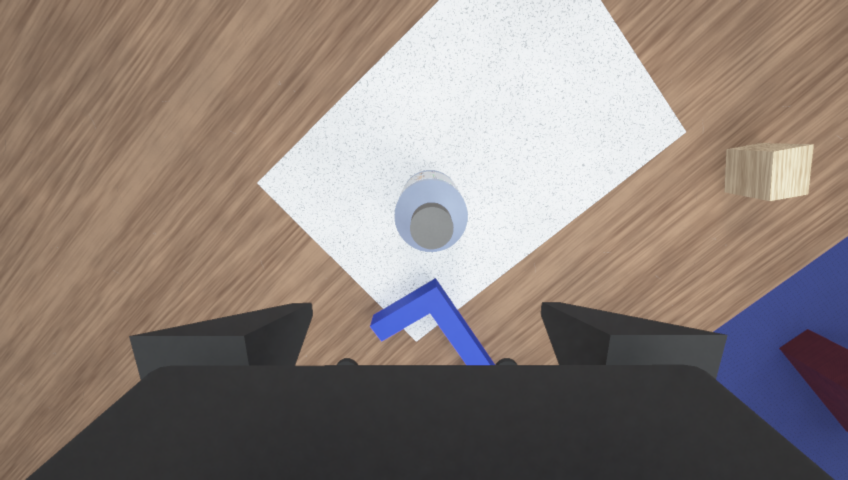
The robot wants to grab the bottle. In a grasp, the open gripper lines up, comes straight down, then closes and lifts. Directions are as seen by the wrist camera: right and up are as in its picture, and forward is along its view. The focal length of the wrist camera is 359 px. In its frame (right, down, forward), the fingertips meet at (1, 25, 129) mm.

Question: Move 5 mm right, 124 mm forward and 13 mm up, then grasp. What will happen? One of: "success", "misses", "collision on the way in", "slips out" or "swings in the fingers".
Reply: misses

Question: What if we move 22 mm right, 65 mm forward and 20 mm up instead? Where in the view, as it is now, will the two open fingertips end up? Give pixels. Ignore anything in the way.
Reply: (390, 248) and (541, 248)

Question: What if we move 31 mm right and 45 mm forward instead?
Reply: (404, 290) and (573, 290)

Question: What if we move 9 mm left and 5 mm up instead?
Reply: (288, 294) and (516, 294)

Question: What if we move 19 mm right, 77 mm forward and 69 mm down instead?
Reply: (387, 402) and (530, 402)
